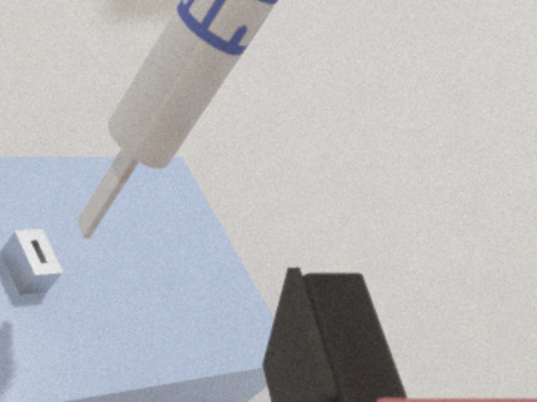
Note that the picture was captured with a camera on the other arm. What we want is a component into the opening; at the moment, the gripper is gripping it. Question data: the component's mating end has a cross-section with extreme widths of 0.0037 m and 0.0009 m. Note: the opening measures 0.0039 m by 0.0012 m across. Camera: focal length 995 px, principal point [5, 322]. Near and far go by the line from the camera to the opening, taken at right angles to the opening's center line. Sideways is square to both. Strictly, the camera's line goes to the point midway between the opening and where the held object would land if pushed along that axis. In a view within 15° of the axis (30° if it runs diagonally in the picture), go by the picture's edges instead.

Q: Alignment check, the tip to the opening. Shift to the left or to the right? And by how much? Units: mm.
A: left, 2.8 mm
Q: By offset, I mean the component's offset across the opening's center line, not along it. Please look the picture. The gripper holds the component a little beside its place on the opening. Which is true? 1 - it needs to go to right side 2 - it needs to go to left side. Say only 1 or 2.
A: 2
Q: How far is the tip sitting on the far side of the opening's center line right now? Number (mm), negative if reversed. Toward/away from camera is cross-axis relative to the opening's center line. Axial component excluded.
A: -2.3
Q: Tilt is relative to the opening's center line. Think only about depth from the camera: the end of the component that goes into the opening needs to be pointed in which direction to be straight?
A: Away from the camera
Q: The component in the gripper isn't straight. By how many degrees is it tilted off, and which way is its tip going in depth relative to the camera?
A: 10.2°, tip toward the camera
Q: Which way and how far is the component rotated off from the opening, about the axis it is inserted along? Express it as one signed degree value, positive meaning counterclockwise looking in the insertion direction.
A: -19.0°
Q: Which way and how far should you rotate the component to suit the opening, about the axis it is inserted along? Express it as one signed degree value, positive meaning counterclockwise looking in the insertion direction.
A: +19.0°
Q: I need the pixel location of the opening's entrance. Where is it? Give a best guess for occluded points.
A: [39, 251]
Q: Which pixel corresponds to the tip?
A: [82, 229]
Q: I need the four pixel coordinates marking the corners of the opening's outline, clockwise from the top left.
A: [30, 240], [37, 239], [47, 262], [41, 263]
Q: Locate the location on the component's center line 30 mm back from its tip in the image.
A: [210, 29]
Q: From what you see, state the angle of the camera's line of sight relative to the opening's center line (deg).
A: 47.8°
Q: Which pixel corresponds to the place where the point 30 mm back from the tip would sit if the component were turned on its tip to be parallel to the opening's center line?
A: [218, 59]
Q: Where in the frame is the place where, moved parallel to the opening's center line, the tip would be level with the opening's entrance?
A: [48, 272]
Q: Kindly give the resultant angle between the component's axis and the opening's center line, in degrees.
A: 11.5°
